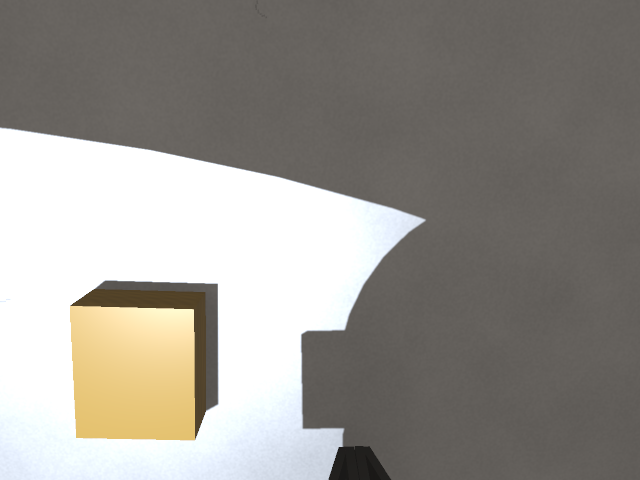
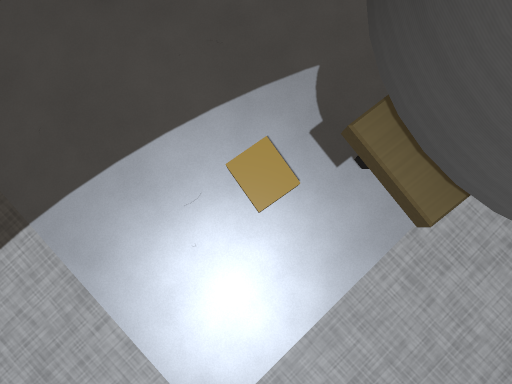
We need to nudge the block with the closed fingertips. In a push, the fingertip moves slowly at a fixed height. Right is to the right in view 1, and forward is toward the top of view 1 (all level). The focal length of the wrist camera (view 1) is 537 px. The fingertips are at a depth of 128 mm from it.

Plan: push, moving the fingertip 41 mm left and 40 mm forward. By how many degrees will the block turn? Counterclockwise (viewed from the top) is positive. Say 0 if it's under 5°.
30

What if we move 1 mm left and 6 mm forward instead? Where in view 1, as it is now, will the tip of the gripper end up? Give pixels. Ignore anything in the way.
[348, 435]
